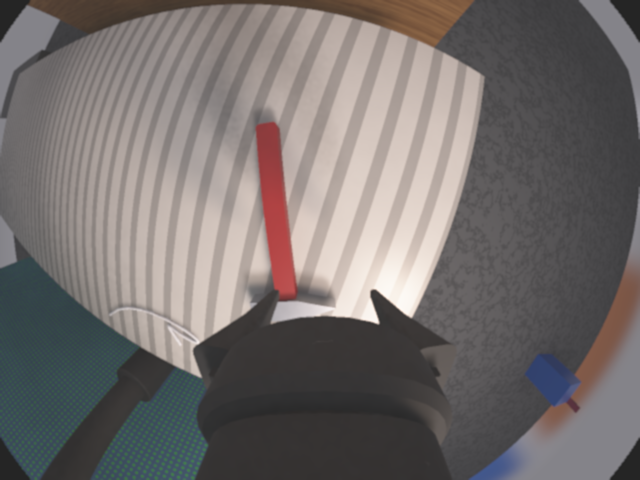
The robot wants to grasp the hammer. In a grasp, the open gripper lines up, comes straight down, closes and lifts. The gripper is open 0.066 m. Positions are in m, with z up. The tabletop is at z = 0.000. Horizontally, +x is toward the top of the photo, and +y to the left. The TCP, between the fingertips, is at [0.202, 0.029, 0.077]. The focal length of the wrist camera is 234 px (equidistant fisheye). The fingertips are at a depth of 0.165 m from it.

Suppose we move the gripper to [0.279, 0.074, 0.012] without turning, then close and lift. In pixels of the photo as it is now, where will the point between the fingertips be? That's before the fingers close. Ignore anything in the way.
[277, 186]

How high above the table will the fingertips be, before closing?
0.012 m

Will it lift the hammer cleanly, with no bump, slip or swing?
No.

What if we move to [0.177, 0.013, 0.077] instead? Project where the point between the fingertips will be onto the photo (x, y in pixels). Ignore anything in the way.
[346, 322]

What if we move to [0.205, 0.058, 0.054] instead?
[289, 278]

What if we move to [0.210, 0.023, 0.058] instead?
[333, 275]

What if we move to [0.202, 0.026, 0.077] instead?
[329, 294]
